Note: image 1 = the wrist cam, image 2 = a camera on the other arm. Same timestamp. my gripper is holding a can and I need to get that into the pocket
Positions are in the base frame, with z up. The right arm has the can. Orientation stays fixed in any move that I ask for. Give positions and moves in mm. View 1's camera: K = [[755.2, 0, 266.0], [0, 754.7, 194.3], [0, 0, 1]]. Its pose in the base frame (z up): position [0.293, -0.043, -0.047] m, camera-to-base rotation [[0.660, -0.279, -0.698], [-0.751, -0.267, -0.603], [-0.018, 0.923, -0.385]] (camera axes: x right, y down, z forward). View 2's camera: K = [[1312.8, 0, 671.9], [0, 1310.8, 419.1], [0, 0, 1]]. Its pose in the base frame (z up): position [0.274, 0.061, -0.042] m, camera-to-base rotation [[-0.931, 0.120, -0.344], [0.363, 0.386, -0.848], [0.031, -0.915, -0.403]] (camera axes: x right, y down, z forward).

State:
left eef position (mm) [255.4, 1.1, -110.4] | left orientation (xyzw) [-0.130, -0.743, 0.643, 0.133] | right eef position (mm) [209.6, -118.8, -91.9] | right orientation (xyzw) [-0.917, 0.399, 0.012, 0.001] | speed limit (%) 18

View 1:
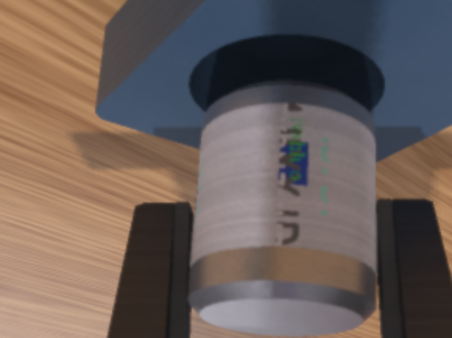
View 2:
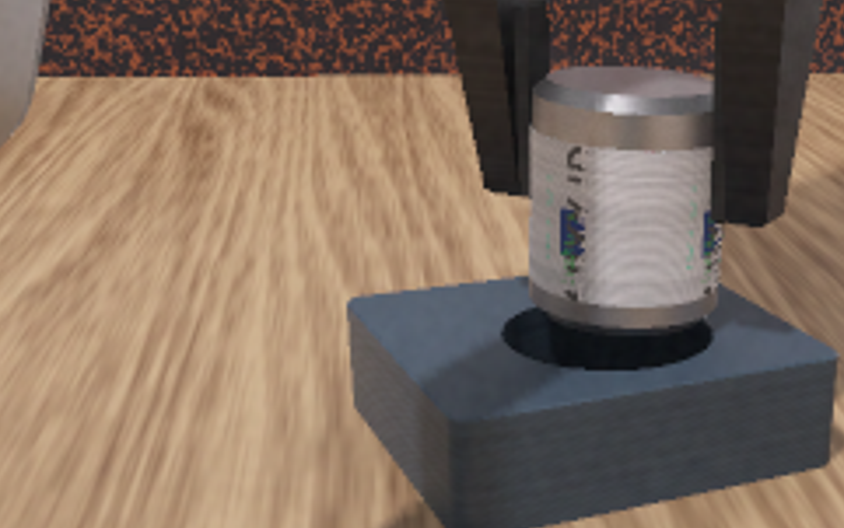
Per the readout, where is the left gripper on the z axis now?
-110.4 mm

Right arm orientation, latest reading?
[-0.917, 0.399, 0.012, 0.001]

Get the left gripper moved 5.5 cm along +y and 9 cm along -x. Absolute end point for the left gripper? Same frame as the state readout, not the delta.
[165.4, 56.1, -110.4]
